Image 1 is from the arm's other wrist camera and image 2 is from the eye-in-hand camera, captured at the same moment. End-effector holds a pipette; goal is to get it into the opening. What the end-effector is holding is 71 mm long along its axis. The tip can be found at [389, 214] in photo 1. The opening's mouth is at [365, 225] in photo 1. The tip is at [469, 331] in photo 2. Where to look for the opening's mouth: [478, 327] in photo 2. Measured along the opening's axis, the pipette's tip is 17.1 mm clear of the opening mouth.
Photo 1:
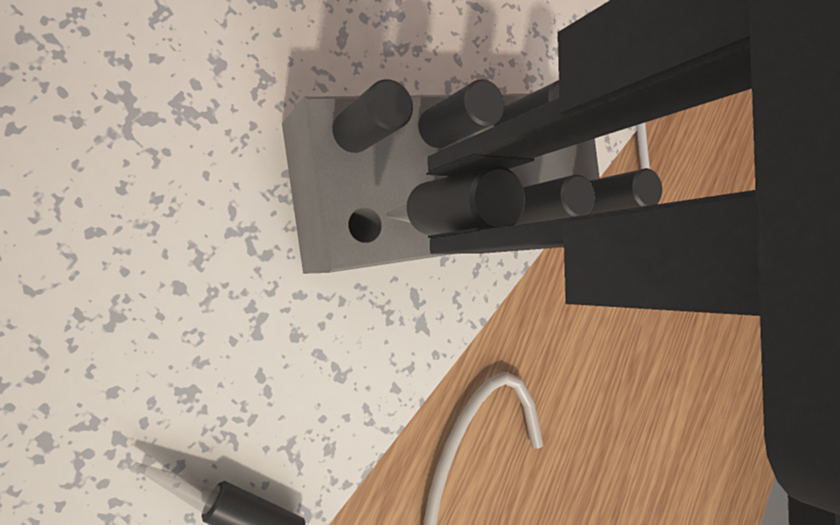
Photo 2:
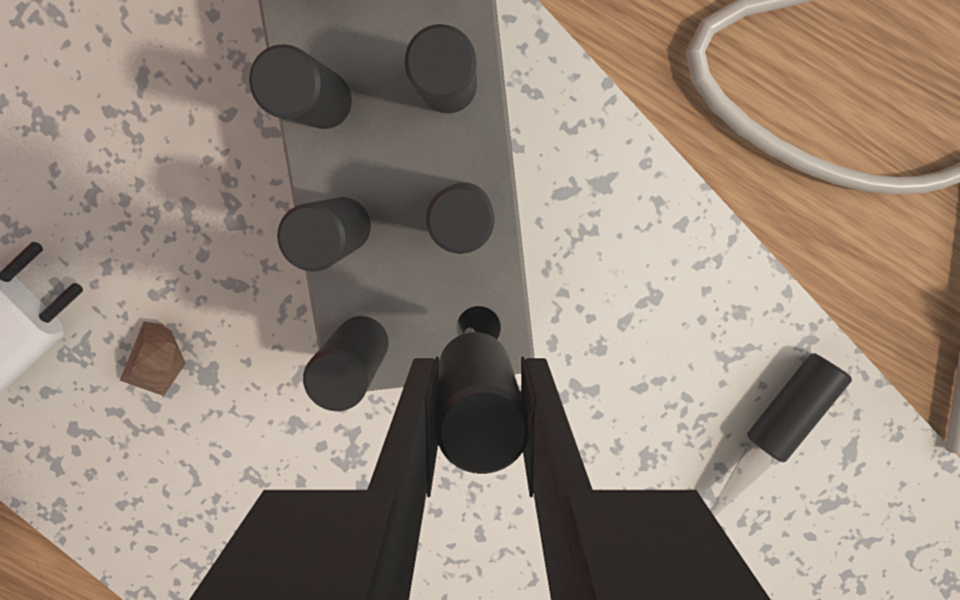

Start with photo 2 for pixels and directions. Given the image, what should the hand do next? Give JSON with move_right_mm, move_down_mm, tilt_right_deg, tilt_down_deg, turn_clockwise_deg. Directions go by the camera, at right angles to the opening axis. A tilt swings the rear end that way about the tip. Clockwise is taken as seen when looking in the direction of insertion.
{"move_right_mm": 2.5, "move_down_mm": 3.0, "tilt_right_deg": -3, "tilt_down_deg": 0, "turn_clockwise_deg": 0}
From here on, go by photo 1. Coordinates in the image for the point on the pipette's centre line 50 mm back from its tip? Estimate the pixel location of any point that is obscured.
[457, 204]
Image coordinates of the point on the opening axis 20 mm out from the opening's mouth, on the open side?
[384, 220]
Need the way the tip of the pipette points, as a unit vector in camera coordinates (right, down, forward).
[-0.42, -0.02, 0.91]
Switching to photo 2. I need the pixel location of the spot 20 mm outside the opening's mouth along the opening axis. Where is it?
[478, 344]
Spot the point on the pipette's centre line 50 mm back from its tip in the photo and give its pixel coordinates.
[477, 390]
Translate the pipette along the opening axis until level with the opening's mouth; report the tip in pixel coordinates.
[470, 317]
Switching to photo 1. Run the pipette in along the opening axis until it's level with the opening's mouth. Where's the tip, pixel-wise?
[372, 218]
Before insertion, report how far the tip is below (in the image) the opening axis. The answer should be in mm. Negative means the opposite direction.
-1.6
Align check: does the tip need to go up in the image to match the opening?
No
